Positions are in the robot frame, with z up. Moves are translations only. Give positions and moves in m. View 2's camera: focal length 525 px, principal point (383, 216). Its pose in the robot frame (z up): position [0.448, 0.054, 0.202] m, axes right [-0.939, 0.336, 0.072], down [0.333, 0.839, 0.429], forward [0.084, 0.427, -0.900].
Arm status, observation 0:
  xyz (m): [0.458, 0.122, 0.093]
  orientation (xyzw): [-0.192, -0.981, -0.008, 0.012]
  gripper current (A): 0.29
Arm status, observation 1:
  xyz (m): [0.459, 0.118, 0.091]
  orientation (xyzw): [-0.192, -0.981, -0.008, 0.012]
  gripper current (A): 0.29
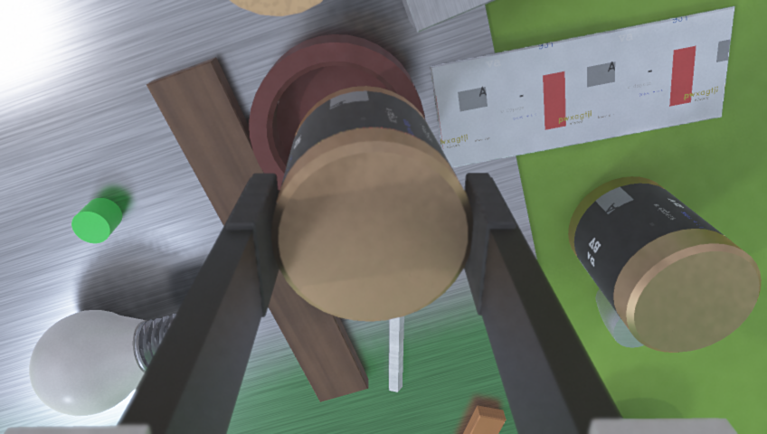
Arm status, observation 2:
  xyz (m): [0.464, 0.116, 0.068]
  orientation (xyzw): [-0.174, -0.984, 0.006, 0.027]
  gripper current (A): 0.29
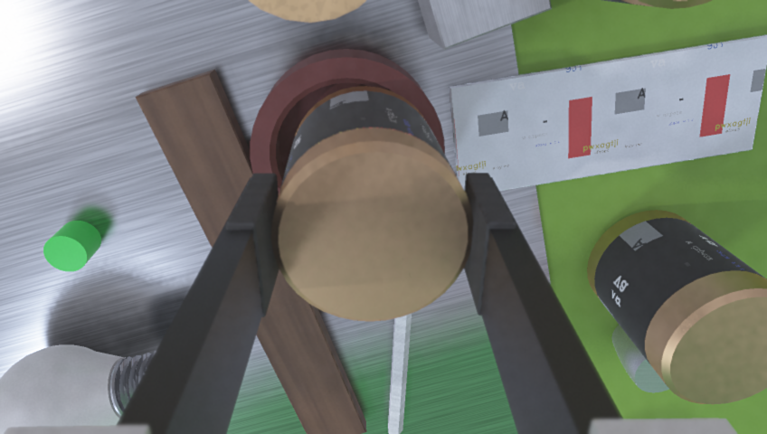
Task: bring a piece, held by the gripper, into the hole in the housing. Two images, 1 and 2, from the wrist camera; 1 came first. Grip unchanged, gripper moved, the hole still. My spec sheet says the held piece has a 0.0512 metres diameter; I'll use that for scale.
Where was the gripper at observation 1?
[0.459, 0.118, 0.091]
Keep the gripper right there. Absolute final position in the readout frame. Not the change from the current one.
[0.464, 0.116, 0.068]
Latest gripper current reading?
0.29 A
